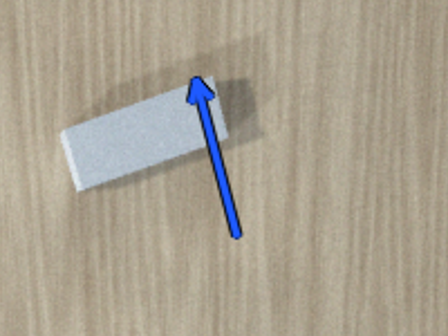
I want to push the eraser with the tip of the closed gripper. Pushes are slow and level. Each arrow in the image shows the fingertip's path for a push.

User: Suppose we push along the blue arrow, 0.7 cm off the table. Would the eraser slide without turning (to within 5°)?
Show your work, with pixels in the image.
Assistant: The push goes from (236, 235) to (196, 81).
In the image, it goes mostly up.
The center of mass is at (142, 136).
The push's line passes right of the center of mass.
Pushing up, right of the center of mass, turns it counterclockwise.
Answer: No.
